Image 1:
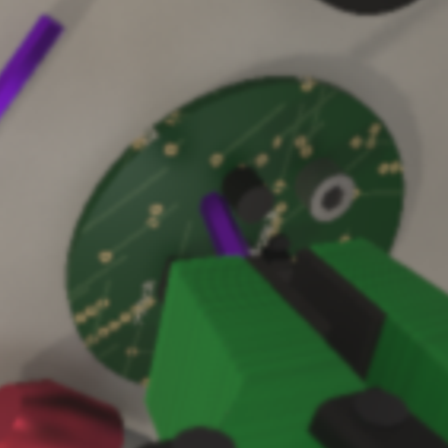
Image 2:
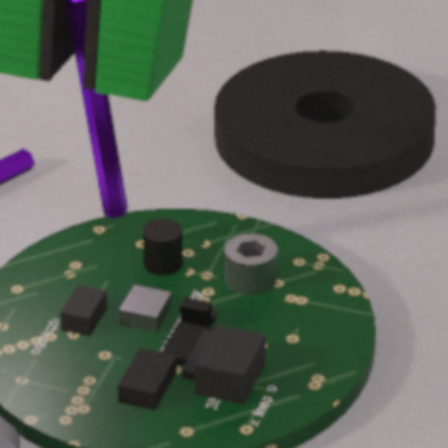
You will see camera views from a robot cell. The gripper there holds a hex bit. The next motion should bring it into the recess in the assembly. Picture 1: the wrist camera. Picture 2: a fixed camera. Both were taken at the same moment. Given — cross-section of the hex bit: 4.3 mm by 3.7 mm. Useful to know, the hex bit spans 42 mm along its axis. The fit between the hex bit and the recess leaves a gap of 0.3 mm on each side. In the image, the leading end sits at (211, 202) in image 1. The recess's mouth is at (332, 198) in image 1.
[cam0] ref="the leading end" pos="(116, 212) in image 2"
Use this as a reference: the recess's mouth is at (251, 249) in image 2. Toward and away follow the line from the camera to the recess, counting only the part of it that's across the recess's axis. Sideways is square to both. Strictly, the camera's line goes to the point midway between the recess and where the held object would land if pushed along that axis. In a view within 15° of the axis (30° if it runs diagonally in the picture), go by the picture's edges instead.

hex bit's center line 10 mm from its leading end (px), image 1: (228, 241)
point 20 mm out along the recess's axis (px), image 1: (394, 268)
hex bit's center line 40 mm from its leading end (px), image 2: (79, 5)
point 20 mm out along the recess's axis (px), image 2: (250, 146)
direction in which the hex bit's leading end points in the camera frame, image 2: [0.14, 0.83, 0.54]
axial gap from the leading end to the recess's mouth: 1.6 mm
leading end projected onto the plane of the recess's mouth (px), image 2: (116, 220)
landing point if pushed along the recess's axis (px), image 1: (207, 196)

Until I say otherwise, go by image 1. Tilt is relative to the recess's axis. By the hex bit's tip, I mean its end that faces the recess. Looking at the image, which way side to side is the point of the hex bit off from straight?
Right

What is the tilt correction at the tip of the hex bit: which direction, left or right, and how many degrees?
Left, 6°

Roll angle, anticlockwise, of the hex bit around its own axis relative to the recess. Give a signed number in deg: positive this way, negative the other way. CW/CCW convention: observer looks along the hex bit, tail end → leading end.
3

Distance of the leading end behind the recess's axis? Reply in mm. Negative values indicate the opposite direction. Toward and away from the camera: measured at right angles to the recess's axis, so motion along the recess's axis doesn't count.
-18.3

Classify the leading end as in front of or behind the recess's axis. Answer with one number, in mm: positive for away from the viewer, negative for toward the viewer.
-18.3

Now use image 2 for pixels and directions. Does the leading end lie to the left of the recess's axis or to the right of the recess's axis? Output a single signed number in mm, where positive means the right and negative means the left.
-22.1
